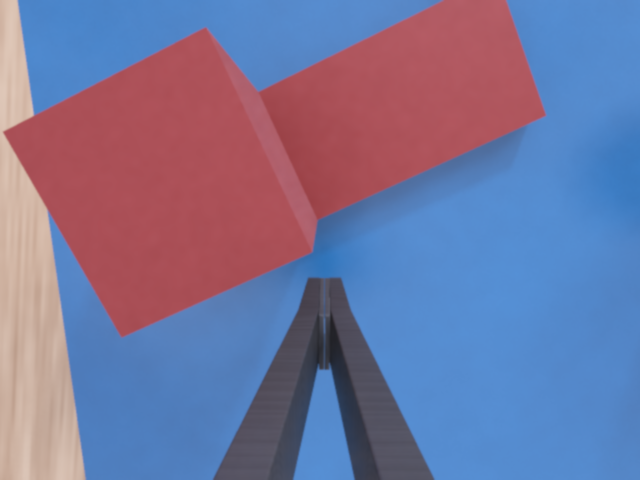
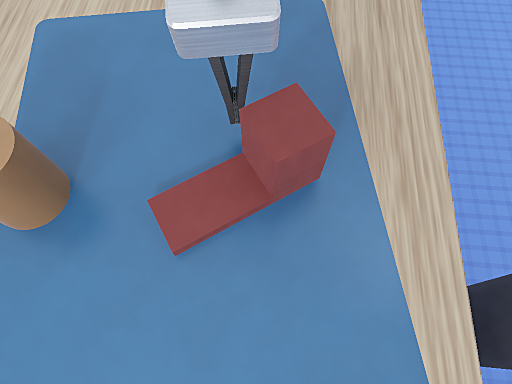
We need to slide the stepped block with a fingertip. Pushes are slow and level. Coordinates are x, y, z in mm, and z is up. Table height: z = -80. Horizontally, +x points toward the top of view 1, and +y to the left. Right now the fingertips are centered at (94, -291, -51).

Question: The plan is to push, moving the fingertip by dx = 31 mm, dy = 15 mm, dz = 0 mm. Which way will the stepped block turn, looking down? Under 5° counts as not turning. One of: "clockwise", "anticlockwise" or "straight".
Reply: straight

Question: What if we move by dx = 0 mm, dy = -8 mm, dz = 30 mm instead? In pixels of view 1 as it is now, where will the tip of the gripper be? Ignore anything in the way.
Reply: (351, 337)
